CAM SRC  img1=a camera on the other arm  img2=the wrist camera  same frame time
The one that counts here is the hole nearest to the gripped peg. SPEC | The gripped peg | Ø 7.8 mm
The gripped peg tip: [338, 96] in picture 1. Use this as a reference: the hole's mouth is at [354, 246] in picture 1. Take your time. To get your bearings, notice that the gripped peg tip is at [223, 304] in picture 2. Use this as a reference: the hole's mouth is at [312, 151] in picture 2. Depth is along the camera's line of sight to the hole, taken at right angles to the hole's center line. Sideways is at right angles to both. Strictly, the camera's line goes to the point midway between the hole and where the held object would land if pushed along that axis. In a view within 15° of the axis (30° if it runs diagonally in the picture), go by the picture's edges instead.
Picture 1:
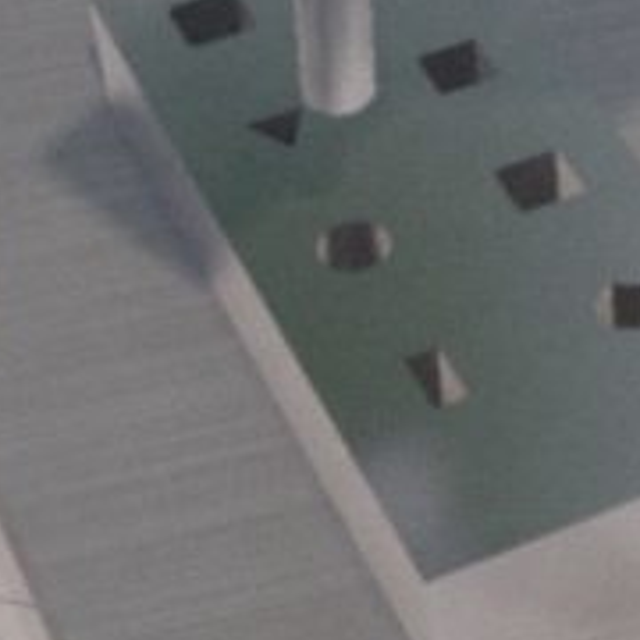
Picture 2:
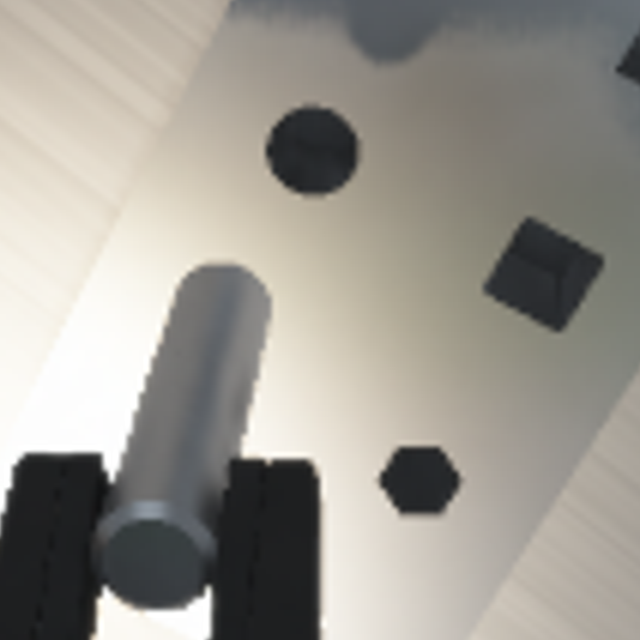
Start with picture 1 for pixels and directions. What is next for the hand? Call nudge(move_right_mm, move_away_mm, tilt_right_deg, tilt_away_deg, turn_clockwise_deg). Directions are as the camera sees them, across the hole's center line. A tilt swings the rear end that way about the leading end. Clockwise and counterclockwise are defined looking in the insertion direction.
nudge(-0.4, 5.8, -3, -1, 0)
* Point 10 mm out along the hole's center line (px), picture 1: [346, 182]
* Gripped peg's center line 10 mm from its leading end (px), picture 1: [334, 23]
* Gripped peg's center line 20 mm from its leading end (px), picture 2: [193, 413]
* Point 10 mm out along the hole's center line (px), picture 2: [299, 184]
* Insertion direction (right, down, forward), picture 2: [-0.01, -0.43, 0.90]
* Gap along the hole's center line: 27.9 mm
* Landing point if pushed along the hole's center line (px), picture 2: [270, 197]
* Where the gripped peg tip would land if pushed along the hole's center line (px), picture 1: [362, 280]
